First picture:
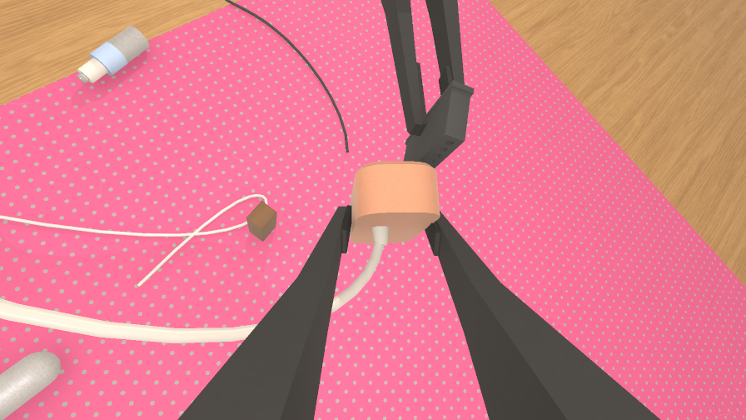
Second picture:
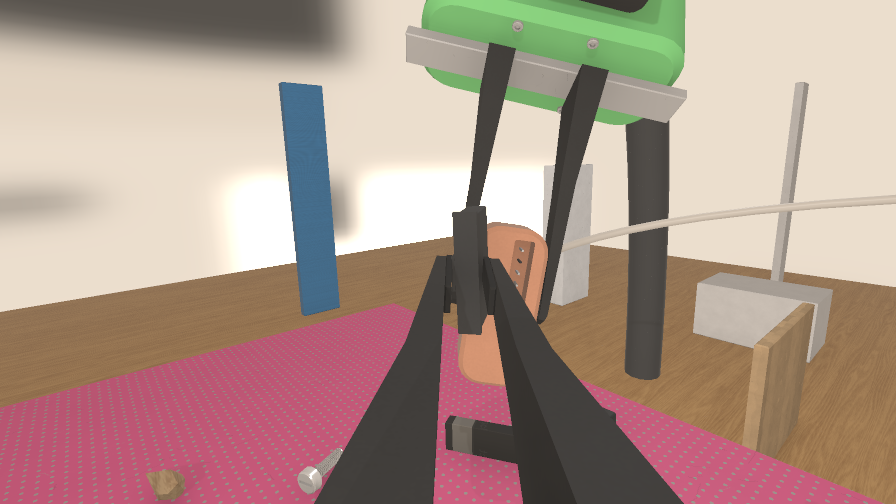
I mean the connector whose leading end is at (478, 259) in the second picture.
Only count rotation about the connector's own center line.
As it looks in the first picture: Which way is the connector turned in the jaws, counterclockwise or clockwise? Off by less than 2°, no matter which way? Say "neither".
clockwise

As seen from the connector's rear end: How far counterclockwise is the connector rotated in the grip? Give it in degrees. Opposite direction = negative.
6

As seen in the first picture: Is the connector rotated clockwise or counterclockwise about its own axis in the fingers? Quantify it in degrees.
6° clockwise
